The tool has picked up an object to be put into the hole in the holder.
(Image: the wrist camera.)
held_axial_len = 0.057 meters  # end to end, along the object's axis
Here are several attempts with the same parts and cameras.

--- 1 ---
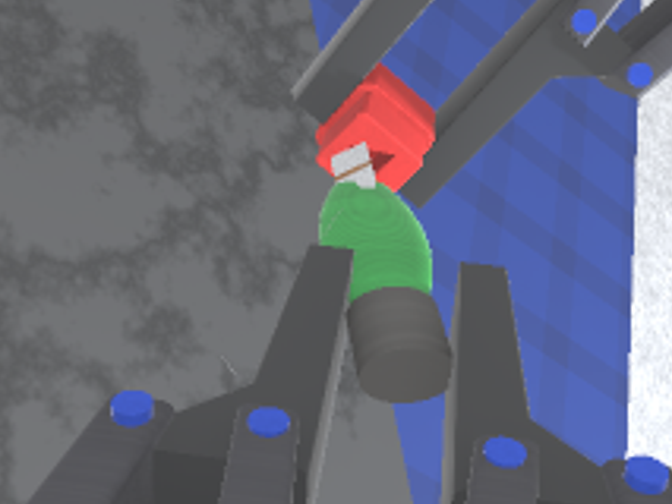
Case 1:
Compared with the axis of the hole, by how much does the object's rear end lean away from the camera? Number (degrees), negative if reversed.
4.4
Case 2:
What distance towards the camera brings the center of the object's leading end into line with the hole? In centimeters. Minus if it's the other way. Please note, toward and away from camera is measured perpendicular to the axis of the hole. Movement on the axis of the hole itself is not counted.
-0.08
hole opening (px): (368, 162)
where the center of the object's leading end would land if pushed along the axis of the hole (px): (352, 154)
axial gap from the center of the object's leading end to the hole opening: 0.12 cm

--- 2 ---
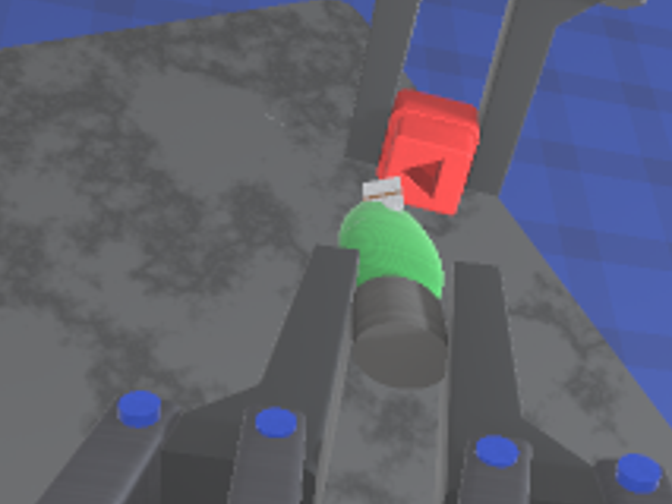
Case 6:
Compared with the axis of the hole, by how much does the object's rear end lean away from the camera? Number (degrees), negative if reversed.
-1.4
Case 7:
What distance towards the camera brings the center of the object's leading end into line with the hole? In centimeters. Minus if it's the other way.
-0.06
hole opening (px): (425, 176)
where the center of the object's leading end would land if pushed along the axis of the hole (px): (386, 168)
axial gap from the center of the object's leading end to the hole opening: 0.97 cm

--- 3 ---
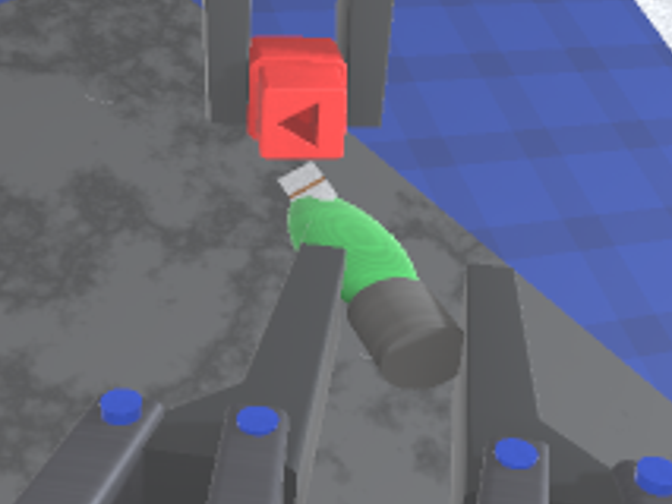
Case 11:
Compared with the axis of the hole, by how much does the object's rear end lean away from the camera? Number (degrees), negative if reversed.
3.1
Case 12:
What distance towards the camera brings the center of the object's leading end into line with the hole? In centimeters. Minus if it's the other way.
0.94
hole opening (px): (303, 124)
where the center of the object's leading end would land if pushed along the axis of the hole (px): (298, 176)
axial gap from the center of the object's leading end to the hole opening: 0.09 cm

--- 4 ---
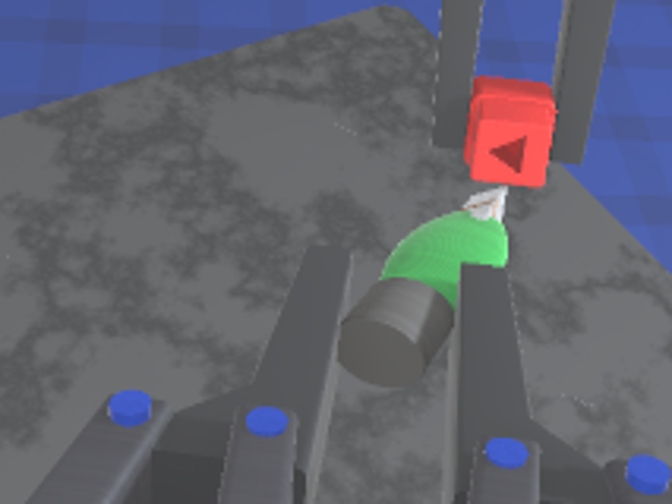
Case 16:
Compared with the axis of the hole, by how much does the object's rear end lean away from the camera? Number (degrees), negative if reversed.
-3.6
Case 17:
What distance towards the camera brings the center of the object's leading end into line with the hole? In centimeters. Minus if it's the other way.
-0.23
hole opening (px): (511, 154)
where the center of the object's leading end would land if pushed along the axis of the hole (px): (491, 145)
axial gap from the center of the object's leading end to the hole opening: 2.68 cm

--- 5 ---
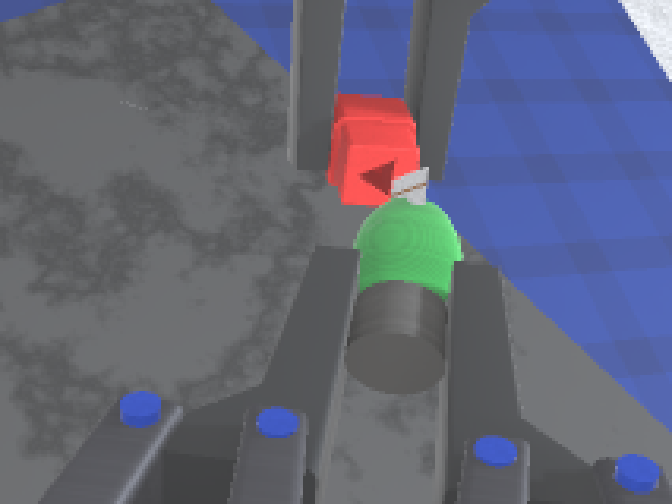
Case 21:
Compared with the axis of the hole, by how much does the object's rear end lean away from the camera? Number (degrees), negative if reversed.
-6.6
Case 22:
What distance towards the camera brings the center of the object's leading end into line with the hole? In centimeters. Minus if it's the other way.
-0.92
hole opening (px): (380, 177)
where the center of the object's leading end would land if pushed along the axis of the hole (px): (393, 129)
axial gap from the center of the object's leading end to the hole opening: 2.31 cm

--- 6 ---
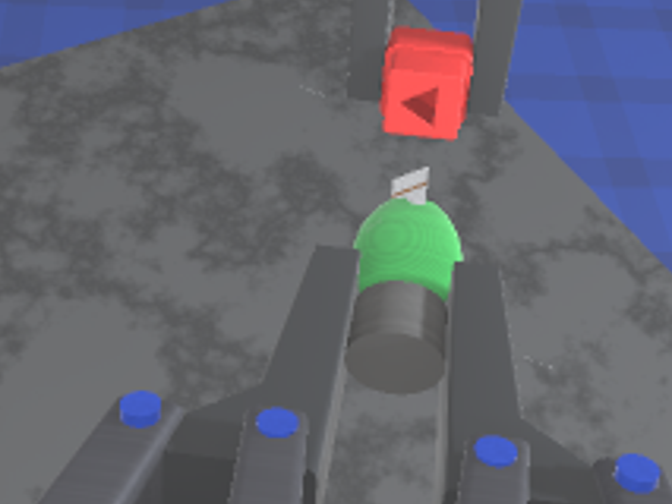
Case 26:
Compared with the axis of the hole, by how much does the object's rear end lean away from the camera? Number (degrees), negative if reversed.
0.0
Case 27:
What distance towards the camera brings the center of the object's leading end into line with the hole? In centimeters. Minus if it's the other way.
0.57
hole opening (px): (423, 105)
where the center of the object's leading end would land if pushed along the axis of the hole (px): (421, 132)
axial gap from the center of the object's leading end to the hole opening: 2.29 cm

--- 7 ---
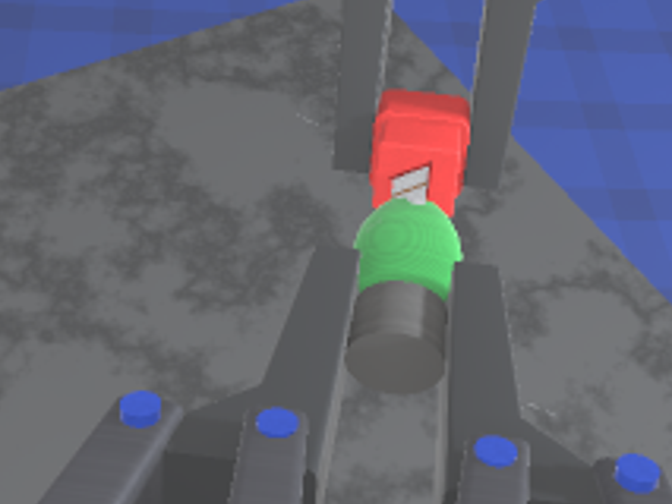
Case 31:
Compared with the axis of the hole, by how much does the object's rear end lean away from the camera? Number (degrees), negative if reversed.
0.0
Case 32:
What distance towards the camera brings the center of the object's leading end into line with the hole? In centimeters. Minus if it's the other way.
0.00
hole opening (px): (415, 181)
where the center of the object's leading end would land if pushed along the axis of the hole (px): (415, 181)
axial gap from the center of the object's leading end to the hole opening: 0.02 cm
